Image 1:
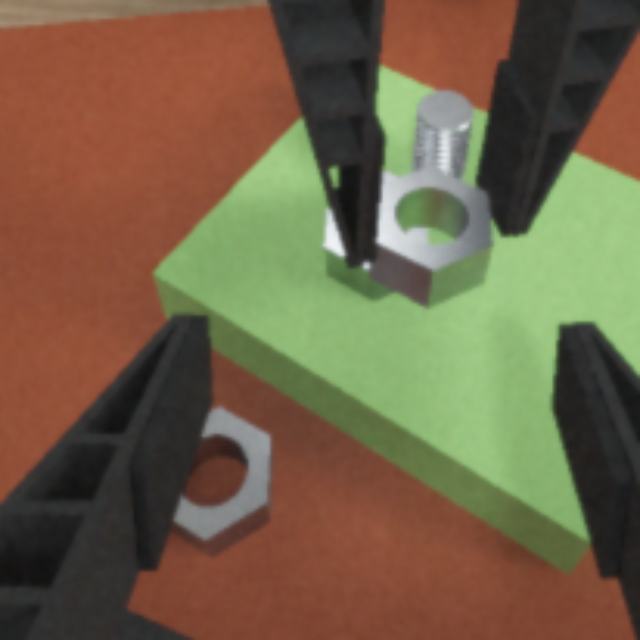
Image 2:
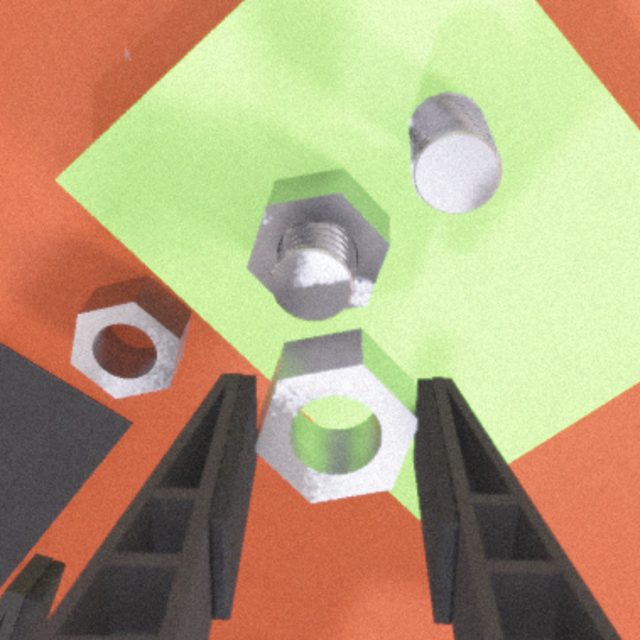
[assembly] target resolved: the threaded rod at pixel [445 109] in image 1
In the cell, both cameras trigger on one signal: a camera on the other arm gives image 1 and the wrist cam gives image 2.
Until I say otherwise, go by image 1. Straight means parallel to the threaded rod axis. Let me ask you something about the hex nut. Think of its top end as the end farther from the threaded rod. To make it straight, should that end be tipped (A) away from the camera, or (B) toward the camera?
B
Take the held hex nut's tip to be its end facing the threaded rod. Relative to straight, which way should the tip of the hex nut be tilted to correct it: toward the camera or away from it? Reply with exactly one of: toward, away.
away
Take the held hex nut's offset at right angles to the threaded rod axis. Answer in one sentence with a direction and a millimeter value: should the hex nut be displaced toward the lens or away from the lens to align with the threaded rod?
It should be displaced 37 mm away from the lens.
